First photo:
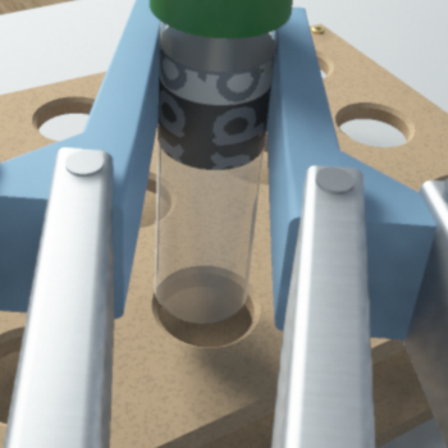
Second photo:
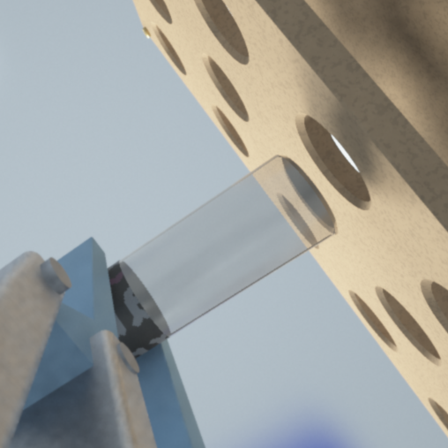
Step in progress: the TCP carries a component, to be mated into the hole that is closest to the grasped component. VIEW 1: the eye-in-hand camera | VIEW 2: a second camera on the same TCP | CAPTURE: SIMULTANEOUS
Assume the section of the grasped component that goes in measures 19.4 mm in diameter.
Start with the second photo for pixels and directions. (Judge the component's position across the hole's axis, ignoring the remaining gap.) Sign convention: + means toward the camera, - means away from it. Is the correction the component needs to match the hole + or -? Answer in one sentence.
The correction is -.
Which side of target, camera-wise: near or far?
Near.
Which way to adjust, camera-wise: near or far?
Far.
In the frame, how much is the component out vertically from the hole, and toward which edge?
2.5 mm, toward the bottom edge
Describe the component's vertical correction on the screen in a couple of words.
Move it up
